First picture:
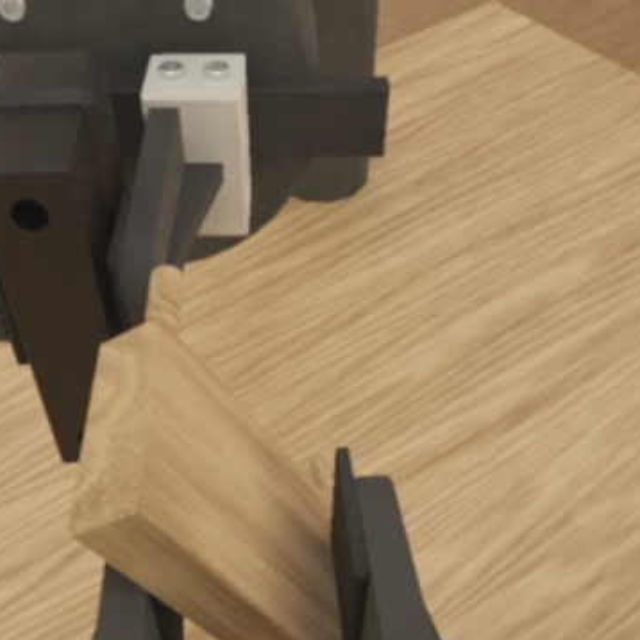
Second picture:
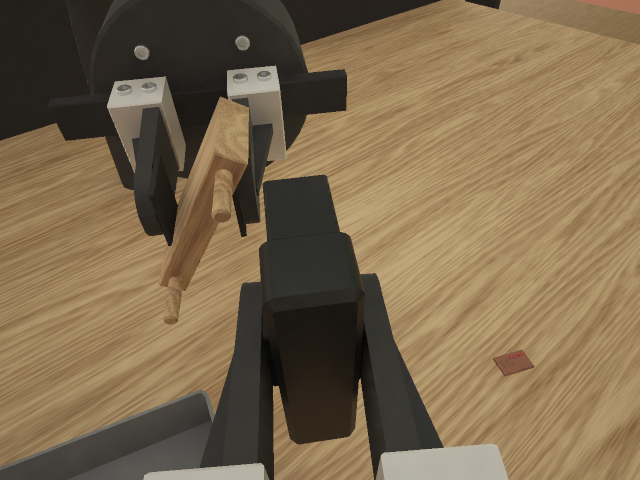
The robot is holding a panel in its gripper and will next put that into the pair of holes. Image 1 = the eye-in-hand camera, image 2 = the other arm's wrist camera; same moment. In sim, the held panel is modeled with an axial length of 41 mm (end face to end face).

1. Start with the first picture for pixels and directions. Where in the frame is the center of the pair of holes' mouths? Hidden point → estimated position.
(65, 342)
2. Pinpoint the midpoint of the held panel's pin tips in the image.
(254, 376)
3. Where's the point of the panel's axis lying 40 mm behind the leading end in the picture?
(254, 630)
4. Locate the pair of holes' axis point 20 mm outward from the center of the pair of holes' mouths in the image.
(46, 448)
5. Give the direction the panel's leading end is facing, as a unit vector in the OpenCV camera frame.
[-0.03, -0.75, 0.66]
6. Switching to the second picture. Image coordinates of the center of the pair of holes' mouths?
(302, 267)
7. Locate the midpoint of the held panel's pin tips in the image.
(192, 275)
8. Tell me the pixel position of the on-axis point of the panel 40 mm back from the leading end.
(204, 174)
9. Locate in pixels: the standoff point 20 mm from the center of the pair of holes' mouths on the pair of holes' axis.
(294, 209)
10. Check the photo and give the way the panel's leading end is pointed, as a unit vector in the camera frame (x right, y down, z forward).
[0.10, 0.72, -0.69]
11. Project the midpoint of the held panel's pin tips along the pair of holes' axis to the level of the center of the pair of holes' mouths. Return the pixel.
(191, 291)
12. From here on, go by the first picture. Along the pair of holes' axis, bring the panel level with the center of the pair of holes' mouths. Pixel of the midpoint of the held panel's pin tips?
(253, 353)
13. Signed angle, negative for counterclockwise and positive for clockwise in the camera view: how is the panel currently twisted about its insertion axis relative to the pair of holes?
-29.3°
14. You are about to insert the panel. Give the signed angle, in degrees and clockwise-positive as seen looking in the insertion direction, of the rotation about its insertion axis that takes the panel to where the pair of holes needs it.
+29.3°
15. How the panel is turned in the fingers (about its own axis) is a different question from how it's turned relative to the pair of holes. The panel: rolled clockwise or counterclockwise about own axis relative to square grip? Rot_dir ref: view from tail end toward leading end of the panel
Counterclockwise
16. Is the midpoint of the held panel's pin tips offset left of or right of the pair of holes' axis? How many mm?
Right, 27.1 mm
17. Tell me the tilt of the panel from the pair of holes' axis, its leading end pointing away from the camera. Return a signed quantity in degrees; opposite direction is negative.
-0.8
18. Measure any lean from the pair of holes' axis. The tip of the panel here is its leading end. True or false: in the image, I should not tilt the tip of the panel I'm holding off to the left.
False
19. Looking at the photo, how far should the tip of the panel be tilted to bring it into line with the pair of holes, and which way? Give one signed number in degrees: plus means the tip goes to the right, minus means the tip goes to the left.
-2.0°
